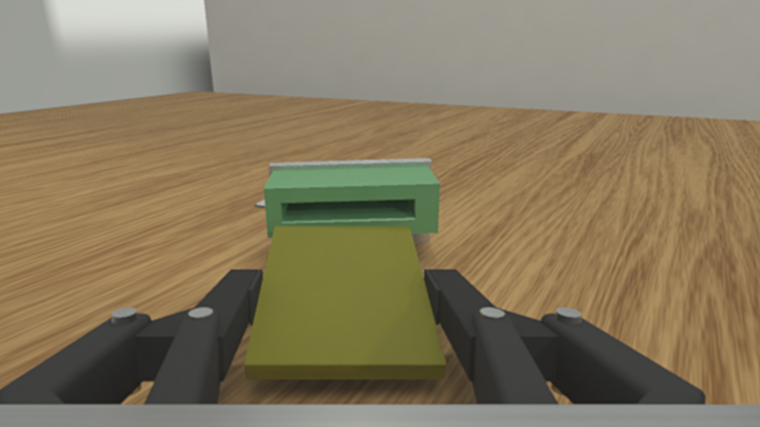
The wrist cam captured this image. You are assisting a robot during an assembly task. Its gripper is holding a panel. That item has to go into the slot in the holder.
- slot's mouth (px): x=348, y=211
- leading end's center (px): x=342, y=231
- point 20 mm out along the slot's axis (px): x=349, y=233
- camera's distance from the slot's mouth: 16.0 cm
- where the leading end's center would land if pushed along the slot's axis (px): x=342, y=221
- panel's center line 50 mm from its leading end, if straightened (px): x=343, y=316
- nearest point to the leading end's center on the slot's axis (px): x=348, y=220
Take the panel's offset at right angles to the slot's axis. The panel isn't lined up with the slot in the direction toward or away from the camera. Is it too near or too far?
Too far
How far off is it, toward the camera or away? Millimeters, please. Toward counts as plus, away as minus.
-4.1 mm
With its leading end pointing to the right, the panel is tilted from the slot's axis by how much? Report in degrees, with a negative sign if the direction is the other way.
-0.1
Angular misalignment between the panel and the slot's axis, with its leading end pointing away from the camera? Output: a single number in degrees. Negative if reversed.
-10.3
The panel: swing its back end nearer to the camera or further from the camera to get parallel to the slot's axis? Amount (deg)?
nearer, 10.3°
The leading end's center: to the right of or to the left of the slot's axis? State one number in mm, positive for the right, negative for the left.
-2.3
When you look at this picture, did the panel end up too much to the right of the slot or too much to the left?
left
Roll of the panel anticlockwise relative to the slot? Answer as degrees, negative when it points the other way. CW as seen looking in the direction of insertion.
-1.9
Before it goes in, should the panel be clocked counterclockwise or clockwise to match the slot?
counterclockwise
